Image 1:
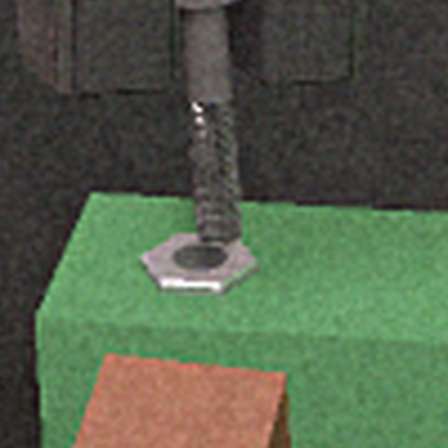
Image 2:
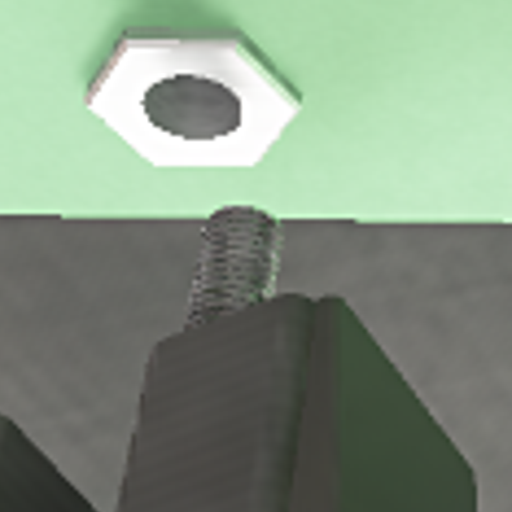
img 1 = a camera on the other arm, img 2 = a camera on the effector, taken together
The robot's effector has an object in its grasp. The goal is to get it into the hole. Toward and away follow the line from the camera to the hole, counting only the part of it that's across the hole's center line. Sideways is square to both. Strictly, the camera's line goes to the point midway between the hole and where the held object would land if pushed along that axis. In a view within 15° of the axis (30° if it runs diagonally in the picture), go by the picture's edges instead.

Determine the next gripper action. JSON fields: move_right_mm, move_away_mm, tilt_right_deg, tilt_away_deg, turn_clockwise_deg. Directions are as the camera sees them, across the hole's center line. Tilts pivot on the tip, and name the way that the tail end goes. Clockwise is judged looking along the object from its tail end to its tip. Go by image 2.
{"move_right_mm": -4.1, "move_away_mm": -4.5, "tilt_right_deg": 3, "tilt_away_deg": 0, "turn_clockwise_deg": 0}
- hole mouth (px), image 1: (199, 257)
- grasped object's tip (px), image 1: (219, 237)
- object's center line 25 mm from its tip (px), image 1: (204, 26)
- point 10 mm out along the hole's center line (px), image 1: (197, 178)
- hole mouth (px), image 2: (192, 108)
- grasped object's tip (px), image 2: (245, 227)
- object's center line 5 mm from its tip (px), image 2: (233, 287)
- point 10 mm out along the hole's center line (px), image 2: (175, 226)
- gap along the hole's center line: 5.7 mm
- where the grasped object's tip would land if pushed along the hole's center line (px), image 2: (252, 162)
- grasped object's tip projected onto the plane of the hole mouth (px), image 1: (220, 282)

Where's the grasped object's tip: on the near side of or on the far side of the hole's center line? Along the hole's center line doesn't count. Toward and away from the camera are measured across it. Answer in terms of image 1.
near side

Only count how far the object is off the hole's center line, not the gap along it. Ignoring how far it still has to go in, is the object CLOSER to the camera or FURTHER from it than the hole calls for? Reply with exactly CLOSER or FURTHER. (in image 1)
CLOSER
